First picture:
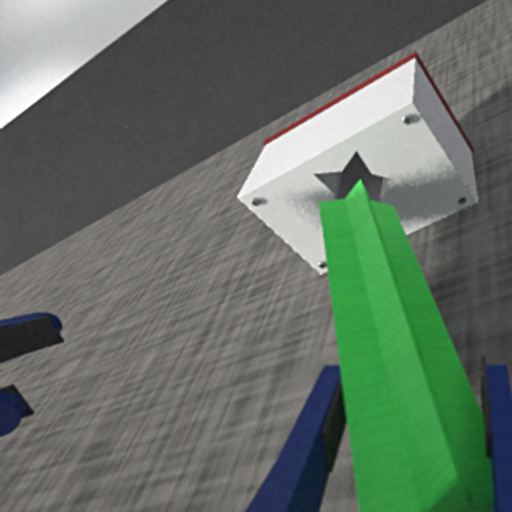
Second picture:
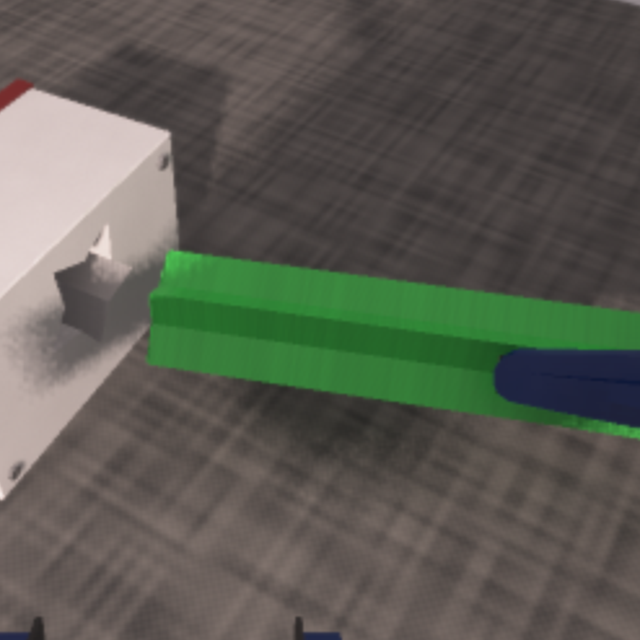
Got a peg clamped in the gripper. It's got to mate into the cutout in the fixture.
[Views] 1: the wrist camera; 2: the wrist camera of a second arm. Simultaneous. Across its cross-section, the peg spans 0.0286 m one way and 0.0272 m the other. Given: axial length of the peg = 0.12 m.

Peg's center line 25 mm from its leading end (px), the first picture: (365, 247)
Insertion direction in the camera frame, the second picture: [-0.88, -0.37, 0.30]
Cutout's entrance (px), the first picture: (357, 189)
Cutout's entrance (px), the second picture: (90, 292)
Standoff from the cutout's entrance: 19.0 mm
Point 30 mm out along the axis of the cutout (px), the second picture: (193, 333)
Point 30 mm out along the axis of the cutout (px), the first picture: (347, 234)
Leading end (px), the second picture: (160, 311)
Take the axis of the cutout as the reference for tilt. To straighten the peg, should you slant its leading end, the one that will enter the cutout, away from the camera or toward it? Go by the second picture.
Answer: away
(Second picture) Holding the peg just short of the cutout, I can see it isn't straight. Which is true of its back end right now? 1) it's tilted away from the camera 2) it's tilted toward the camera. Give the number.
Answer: 1
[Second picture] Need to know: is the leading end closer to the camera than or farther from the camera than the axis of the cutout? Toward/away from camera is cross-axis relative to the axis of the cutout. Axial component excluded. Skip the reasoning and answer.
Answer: Farther
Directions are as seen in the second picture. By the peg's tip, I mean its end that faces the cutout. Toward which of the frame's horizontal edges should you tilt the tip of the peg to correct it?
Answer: Toward the top edge
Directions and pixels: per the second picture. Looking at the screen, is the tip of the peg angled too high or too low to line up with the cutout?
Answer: Too low
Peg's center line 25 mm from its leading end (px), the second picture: (260, 325)
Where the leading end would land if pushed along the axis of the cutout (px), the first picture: (361, 186)
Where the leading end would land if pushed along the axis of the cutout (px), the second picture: (95, 286)
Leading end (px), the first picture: (355, 214)
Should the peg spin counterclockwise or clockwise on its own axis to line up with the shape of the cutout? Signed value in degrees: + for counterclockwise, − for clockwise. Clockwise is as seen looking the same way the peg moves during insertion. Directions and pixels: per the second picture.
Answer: 7
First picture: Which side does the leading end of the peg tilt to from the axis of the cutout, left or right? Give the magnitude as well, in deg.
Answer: 12° left
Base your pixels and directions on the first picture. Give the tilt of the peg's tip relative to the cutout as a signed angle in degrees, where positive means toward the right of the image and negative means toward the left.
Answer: -12°
